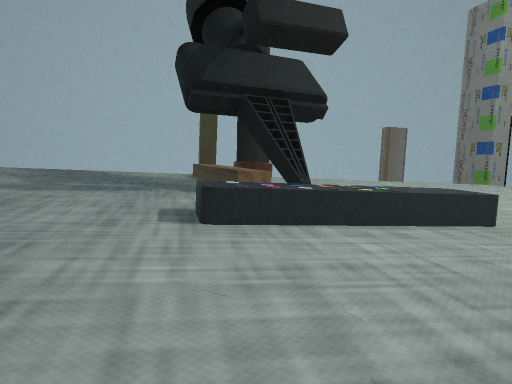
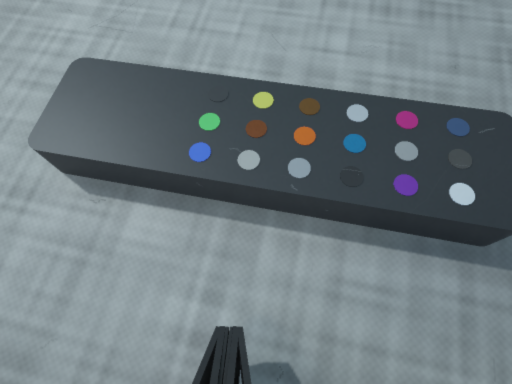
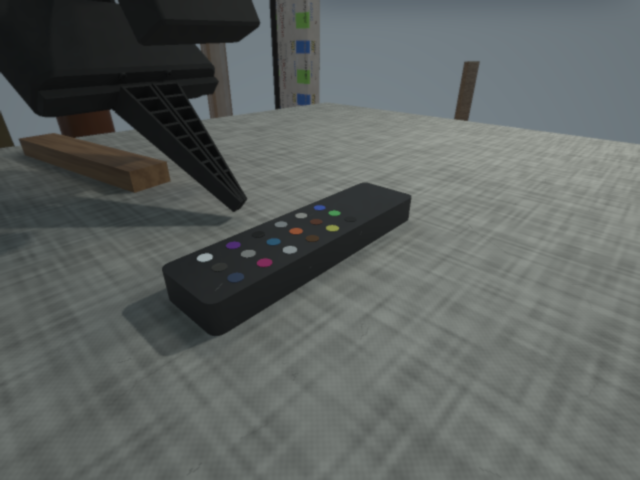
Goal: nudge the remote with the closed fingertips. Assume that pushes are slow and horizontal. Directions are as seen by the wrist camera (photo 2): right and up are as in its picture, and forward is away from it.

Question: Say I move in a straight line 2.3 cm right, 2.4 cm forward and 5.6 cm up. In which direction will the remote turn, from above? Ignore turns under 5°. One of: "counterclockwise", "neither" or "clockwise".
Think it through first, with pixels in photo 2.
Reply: The push goes from [230, 342] to [302, 147].
In photo 2, it goes mostly up.
The center of mass is at [268, 144].
The push's line passes right of the center of mass.
Pushing up, right of the center of mass, turns it counterclockwise.
Answer: counterclockwise
